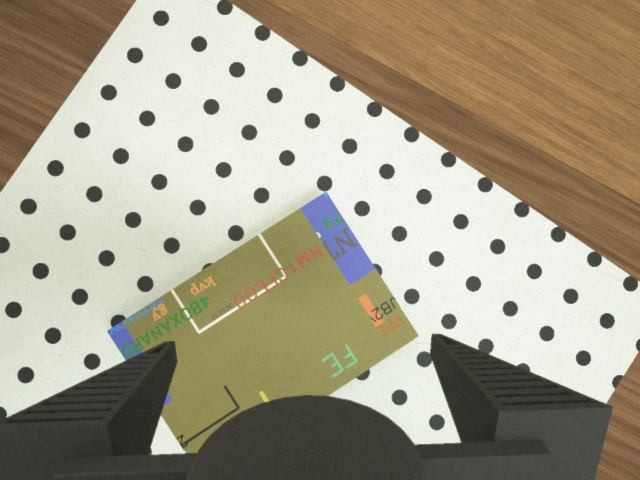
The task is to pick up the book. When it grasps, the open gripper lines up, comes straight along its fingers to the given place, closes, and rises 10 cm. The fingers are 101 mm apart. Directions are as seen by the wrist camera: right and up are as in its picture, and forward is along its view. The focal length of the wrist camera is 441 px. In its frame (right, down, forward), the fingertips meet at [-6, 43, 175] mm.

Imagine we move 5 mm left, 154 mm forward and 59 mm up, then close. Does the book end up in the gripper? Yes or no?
No

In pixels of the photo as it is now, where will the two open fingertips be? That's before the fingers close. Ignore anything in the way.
[237, 219] and [372, 216]

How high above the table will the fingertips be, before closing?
9 mm

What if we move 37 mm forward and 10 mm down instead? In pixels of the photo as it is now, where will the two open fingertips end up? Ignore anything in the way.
[201, 352] and [411, 345]

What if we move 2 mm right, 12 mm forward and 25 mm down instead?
[190, 402] and [428, 394]

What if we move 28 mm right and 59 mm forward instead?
[266, 323] and [456, 318]

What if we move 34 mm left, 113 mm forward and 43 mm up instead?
[180, 241] and [335, 238]

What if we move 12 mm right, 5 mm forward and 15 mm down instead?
[210, 384] and [456, 376]

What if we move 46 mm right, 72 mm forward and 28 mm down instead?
[301, 368] and [480, 363]

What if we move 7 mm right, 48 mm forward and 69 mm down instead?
[221, 464] and [421, 456]

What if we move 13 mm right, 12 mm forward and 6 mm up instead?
[217, 329] and [455, 323]
